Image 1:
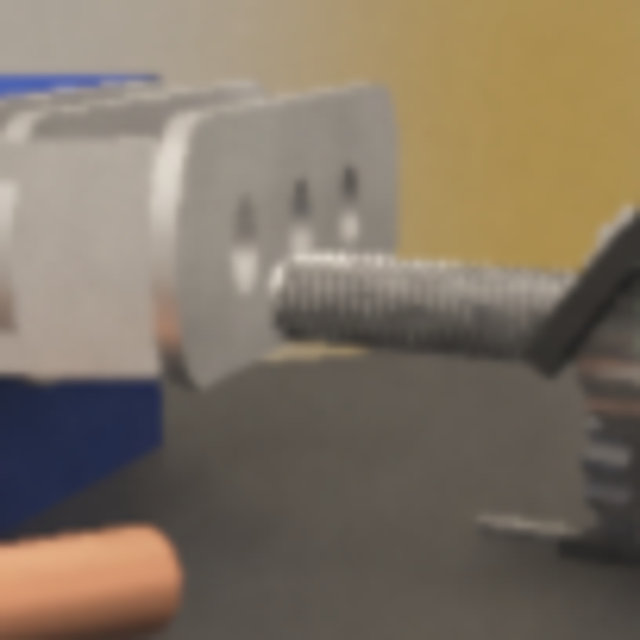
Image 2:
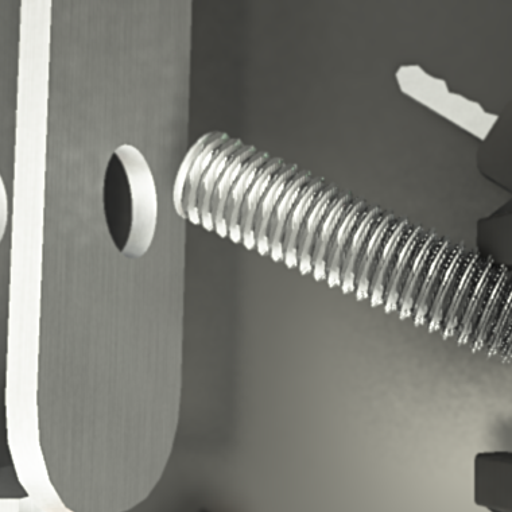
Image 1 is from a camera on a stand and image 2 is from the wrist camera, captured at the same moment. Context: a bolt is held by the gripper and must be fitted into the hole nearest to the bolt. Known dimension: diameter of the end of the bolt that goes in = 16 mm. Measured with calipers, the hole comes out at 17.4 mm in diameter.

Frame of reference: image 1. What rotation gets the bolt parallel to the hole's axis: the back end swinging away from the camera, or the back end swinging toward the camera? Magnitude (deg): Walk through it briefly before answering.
If it were straight, the bolt would be seen about 78° from end-on
It's seen about 54° from end-on
Its back end leans 78 - 54 = 24° toward the camera, so its tip points away from the camera
=> Away, 24°

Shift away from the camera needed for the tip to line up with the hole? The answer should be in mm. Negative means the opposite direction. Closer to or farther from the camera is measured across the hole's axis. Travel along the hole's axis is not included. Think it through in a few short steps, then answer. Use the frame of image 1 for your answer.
Image 1: tip at (293,298), hole at (245,245)
Image 2: tip at (199,173), hole at (131,202)
Let g be the gap along the axis, d the offset away from image 1's camera, and s the offset downward in image 1
s ≈ 8.9 mm
In image 1 it looks 8.4 mm out along the axis: 0.98 g + 0.22 d = 8.4
In image 2 it looks -4.6 mm across the axis (down is positive): -0.96 d + 0.29 s = -4.6
Solving: g = 6.9 mm, d = 7.5 mm
=> -7.5

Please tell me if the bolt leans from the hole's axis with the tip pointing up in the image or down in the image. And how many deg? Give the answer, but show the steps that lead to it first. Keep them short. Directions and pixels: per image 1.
Tip at (293,298)
50 mm back along its center line: (542,317)
If it were straight, that would be at (586,302)
The difference has a component of 13.9 px down in the image
At about 6.0 px/mm, that's 13.9 / 6.0 = 2.3 mm
Its back end leans asin(2.3 / 50) = 3° that way, so its tip points up in the image
=> Up, 3°
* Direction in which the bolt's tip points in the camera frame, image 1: [-0.85, -0.07, 0.53]
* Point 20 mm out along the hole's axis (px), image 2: (257,201)
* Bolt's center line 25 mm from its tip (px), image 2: (333,235)
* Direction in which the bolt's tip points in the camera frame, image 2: [-0.90, -0.42, 0.09]
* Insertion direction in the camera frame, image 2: [-1.00, -0.01, 0.08]
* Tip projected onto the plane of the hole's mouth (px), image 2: (159,174)
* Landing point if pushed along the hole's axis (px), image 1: (254,297)
